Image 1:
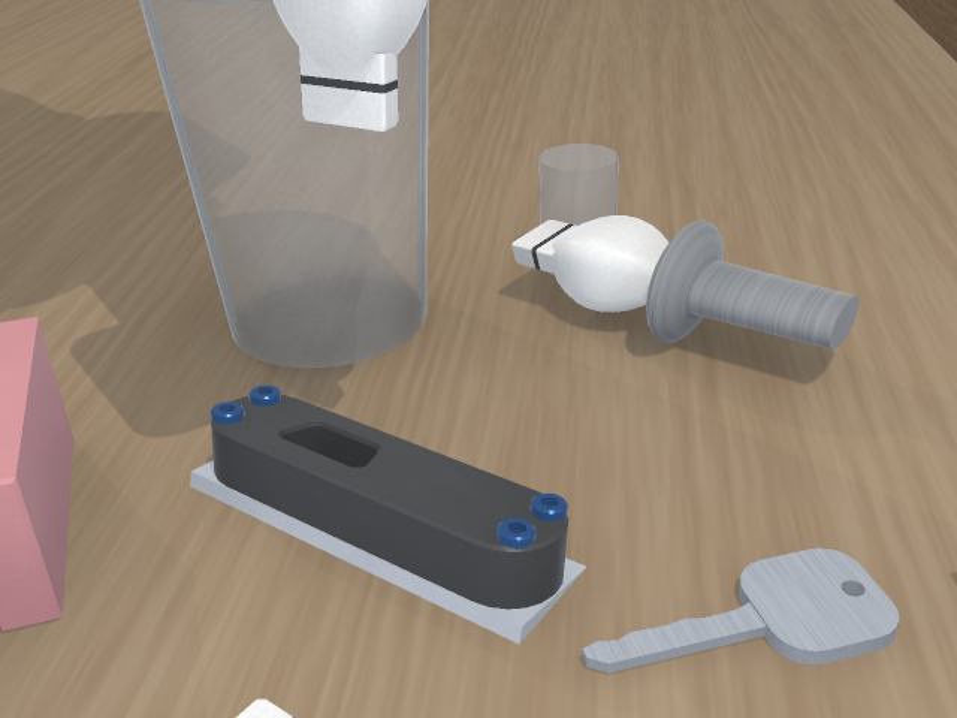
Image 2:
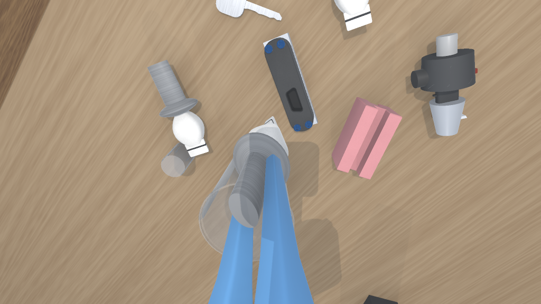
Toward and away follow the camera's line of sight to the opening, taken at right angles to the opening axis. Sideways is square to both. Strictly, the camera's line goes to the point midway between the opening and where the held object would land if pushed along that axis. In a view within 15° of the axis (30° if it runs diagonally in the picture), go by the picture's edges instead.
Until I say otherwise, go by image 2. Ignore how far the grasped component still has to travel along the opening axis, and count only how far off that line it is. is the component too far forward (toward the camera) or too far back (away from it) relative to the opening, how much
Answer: too far back, 5 mm
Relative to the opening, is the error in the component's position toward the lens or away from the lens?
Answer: Away from the lens
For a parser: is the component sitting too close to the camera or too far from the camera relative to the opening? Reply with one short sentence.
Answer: It is too far from the camera.
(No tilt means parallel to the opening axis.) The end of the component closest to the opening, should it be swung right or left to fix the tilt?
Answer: It should be swung right.
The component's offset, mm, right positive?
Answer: -5 mm
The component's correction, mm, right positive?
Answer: 5 mm
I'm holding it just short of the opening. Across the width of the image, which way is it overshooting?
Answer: To the left.
